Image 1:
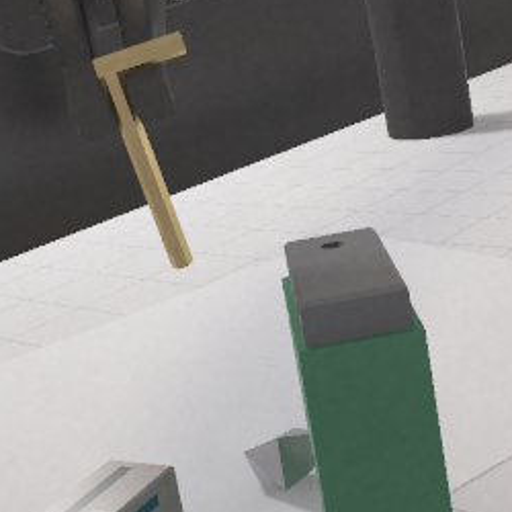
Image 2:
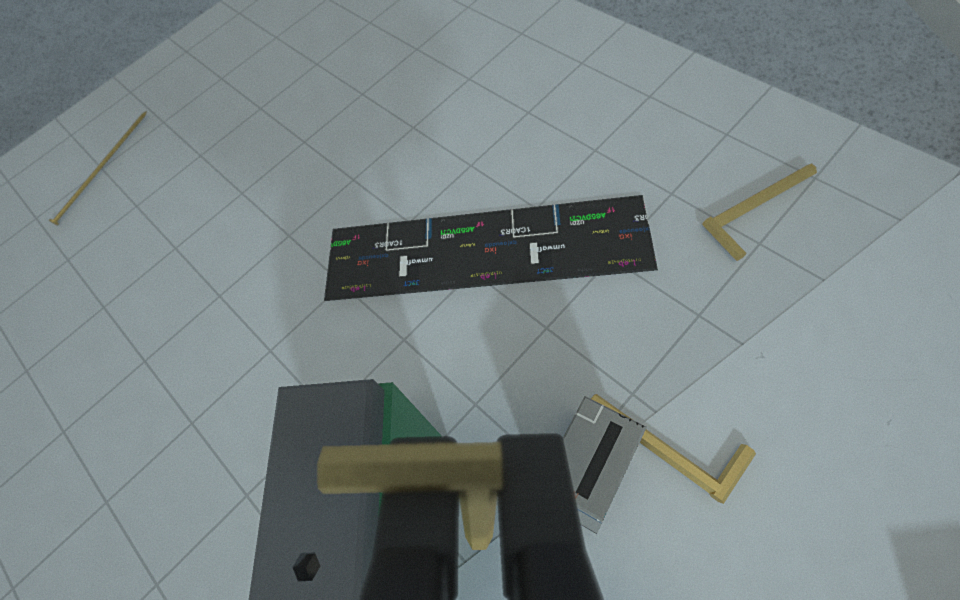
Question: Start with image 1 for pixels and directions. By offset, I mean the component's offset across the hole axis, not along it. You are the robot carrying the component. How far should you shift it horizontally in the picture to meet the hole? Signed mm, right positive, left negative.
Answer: +34.8 mm
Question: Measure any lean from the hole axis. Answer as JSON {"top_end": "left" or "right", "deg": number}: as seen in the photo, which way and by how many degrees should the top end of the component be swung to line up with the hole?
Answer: {"top_end": "right", "deg": 9}
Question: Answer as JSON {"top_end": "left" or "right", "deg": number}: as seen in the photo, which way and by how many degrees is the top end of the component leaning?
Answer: {"top_end": "left", "deg": 9}
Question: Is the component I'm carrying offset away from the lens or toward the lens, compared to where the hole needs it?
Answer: It's offset toward the lens.
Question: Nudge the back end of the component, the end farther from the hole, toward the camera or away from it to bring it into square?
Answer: Away from it
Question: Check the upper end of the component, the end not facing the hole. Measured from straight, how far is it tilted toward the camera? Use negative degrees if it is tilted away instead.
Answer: 4°
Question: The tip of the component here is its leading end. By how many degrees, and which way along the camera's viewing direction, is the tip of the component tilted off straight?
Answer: 4° away from the camera
